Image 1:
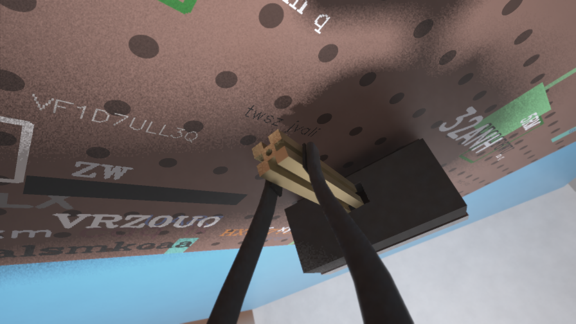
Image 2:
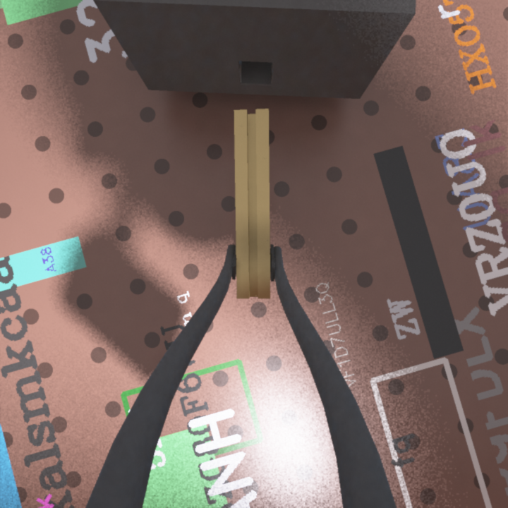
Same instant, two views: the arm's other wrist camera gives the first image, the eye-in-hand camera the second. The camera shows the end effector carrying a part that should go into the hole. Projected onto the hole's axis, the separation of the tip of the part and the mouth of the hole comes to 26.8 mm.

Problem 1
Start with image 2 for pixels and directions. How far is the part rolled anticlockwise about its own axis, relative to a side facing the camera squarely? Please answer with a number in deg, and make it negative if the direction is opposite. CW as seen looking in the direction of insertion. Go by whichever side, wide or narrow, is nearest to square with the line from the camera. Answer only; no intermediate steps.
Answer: 3
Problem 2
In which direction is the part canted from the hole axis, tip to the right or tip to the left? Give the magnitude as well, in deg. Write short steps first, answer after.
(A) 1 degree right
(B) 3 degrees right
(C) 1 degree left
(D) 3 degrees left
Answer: Tip at (252, 117)
50 mm back along its center line: (253, 226)
If it were straight, that would be at (247, 225)
The difference has a component of 6.1 px to the right
At about 2.16 px/mm, that's 6.1 / 2.16 = 2.8 mm
Its rear end leans asin(2.8 / 50) = 3° that way, so its tip points to the left
=> D
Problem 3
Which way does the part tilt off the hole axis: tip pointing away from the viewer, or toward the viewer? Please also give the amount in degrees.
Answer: 4 degrees toward
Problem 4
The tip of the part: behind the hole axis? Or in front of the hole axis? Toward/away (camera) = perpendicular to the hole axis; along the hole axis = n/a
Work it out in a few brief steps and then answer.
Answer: Image 2: tip at (252, 117), hole at (255, 74)
Image 1: tip at (348, 199), hole at (354, 196)
Let g be the gap along the axis, d the offset away from image 2's camera, and s the offset to the right in image 2
s ≈ -0.8 mm
In image 2 it looks 16.6 mm out along the axis: 0.82 g + 0.57 d = 16.6
In image 1 it looks 1.9 mm out along the axis: 0.36 g + 0.8 d + 0.48 s = 1.9
Solving: g = 26.6 mm, d = -9.1 mm
=> In front
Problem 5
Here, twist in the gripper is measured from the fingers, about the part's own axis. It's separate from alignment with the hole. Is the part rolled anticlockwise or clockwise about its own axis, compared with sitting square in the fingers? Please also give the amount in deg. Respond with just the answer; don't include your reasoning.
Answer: 3 degrees anticlockwise
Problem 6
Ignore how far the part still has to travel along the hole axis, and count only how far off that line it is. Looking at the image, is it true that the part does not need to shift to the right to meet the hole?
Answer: No
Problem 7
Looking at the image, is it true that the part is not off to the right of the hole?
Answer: Yes
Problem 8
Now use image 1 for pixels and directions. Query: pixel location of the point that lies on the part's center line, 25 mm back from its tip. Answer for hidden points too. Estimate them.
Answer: (331, 189)
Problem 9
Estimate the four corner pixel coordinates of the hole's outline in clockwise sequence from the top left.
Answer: (341, 191), (360, 182), (369, 201), (349, 210)
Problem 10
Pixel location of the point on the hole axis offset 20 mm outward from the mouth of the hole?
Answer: (345, 190)
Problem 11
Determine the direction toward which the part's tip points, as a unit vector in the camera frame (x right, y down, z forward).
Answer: [0.55, 0.34, 0.76]
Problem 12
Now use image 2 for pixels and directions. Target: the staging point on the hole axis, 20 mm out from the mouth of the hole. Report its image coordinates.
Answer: (254, 113)
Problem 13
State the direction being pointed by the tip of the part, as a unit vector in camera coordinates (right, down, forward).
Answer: [-0.01, -1.00, -0.04]
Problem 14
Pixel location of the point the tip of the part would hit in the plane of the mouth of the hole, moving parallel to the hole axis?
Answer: (254, 60)
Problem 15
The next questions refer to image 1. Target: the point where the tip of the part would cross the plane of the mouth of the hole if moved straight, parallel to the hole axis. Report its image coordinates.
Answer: (360, 207)
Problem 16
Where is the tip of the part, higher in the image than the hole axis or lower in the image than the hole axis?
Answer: Lower
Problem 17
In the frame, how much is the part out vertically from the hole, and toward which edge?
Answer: 8.6 mm, toward the bottom edge
